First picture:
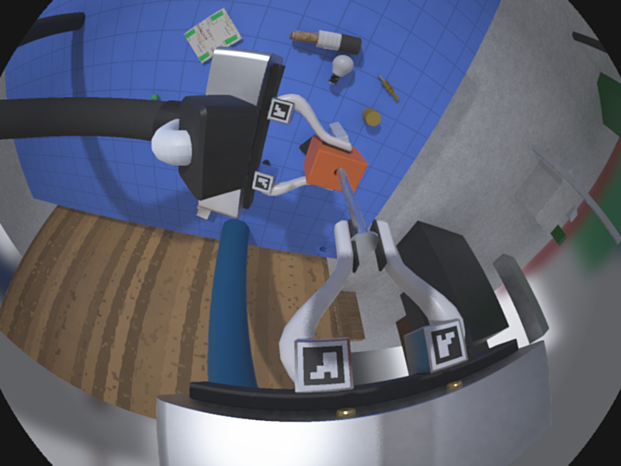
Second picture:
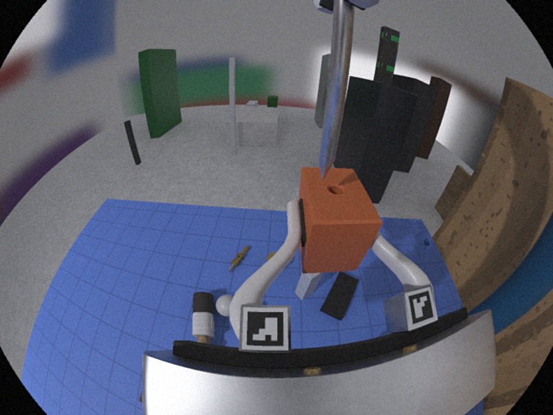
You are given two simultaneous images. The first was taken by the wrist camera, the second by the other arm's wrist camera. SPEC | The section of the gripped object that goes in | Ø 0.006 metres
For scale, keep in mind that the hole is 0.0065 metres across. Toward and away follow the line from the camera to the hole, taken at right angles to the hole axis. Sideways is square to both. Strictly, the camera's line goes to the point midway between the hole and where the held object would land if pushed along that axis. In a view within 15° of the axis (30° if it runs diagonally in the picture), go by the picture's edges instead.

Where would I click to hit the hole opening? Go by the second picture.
[336, 188]

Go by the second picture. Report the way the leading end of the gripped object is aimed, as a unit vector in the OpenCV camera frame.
[-0.01, 0.72, 0.70]

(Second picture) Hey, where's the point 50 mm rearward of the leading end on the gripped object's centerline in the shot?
[342, 40]

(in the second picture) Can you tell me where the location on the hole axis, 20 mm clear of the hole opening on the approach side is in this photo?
[344, 147]

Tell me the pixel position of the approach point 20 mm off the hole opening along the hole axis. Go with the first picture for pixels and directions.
[344, 186]

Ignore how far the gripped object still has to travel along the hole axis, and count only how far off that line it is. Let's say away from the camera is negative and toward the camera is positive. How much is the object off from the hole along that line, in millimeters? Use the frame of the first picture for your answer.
+10 mm

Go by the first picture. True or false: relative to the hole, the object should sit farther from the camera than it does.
True

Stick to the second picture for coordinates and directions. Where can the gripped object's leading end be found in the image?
[322, 178]

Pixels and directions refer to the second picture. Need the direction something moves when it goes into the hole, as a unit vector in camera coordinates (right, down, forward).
[0.00, 0.75, 0.66]

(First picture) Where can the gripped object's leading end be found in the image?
[338, 166]

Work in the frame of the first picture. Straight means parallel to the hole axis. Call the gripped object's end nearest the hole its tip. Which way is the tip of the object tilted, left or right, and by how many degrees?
Right, 2.4 degrees

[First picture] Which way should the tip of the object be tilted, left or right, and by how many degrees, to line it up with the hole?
Left, 2.4 degrees

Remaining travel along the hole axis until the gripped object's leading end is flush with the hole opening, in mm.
8 mm

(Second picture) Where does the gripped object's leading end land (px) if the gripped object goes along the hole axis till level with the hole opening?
[319, 195]

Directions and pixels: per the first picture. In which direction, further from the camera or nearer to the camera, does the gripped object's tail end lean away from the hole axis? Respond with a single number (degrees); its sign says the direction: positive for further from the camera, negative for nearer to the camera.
-1.3

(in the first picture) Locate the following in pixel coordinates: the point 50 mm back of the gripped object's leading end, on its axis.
[354, 210]

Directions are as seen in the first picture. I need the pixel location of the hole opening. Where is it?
[338, 173]

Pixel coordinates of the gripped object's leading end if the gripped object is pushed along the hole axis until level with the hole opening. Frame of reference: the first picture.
[336, 161]

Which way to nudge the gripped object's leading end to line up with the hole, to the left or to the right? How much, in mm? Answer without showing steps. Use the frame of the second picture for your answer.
right, 6 mm

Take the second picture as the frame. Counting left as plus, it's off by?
6 mm
